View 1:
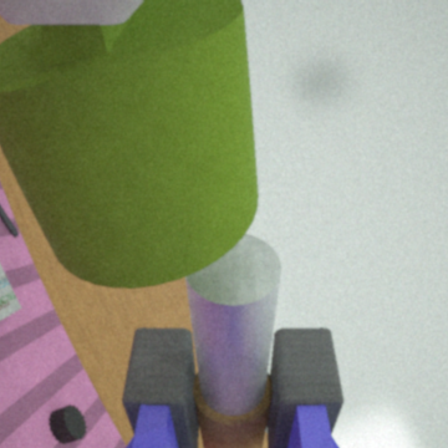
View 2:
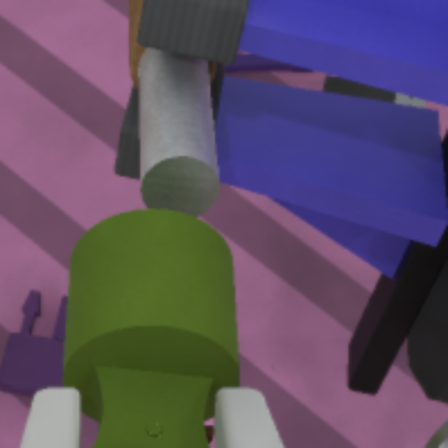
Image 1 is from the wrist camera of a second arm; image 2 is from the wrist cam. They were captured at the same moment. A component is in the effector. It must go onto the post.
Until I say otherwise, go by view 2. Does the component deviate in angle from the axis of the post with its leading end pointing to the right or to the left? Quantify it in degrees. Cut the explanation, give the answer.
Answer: right, 1 degree
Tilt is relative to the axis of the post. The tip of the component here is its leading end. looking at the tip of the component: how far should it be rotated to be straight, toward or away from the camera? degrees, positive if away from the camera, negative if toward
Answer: +5°
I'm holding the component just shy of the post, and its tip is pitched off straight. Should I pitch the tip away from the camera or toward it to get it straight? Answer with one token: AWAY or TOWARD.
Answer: AWAY
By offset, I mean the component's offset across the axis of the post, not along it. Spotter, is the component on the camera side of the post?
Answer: No
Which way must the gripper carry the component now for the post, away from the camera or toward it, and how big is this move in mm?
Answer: Toward the camera, 8 mm.
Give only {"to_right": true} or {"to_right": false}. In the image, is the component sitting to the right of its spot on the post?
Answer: {"to_right": false}
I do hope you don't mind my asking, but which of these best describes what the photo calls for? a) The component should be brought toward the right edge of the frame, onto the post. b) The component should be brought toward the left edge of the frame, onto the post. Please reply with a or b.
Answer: a
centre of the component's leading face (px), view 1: [151, 206]
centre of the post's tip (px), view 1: [232, 266]
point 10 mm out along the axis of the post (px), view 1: [232, 195]
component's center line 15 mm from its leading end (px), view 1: [115, 74]
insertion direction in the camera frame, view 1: [0.00, 0.62, 0.78]
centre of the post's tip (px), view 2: [180, 189]
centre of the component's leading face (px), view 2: [151, 267]
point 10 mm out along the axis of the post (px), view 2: [182, 238]
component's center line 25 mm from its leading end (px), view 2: [151, 418]
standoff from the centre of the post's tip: 7 mm
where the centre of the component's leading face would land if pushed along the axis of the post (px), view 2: [150, 236]
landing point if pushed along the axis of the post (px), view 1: [158, 249]
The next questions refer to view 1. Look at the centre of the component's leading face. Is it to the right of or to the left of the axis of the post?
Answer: left
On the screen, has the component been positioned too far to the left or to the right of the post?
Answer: It has been positioned too far to the left.
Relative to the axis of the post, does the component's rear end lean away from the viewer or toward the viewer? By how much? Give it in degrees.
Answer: away, 1 degree
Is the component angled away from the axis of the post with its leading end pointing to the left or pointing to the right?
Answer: right
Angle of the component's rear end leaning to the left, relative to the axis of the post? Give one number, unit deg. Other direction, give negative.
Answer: +5
